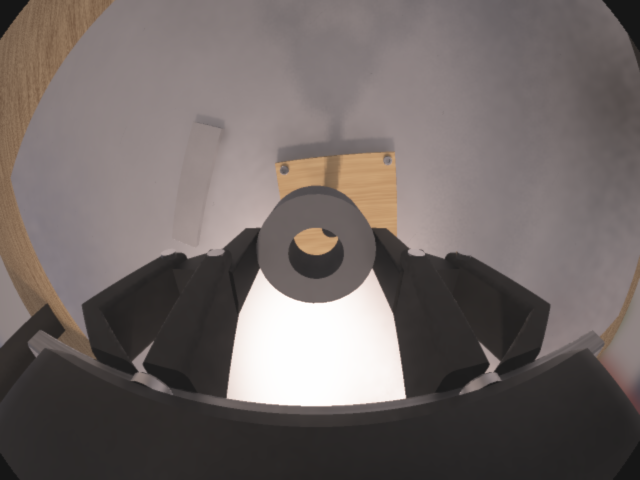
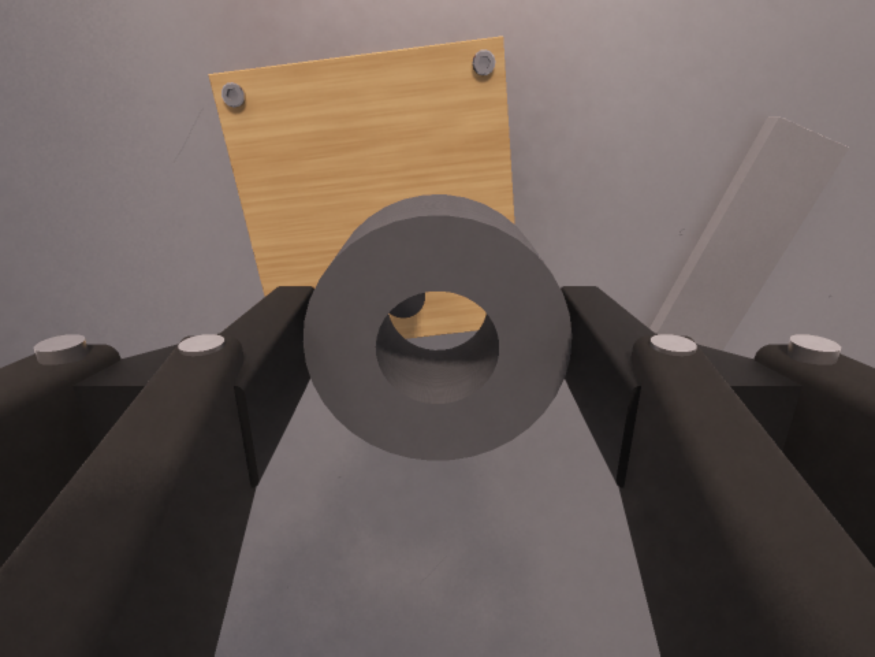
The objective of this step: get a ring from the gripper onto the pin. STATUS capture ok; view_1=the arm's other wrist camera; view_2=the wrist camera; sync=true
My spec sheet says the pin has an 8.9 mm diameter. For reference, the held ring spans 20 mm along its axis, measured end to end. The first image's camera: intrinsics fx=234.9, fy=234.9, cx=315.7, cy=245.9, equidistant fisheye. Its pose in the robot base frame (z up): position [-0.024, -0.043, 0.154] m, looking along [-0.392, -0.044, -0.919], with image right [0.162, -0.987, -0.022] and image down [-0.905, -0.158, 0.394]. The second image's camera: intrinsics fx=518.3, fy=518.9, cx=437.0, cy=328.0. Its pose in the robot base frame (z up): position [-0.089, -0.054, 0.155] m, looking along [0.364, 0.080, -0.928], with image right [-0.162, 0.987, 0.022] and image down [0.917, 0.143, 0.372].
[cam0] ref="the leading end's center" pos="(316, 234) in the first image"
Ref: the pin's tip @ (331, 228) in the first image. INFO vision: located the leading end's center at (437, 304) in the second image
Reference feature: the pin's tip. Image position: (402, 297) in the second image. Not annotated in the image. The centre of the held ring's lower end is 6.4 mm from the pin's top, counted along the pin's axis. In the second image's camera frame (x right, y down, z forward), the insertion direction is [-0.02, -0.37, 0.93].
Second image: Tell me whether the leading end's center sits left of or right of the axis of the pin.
right

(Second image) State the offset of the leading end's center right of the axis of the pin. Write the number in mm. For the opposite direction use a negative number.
+7

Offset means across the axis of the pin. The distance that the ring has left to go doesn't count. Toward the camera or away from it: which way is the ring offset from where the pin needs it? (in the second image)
Toward

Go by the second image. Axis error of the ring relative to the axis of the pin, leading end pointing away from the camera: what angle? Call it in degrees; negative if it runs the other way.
-1
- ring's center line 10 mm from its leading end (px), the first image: (316, 243)
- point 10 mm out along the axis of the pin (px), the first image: (332, 236)
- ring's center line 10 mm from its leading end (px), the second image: (437, 325)
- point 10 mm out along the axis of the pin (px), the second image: (400, 314)
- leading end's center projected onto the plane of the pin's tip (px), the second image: (436, 293)
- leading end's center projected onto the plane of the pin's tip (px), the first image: (316, 229)
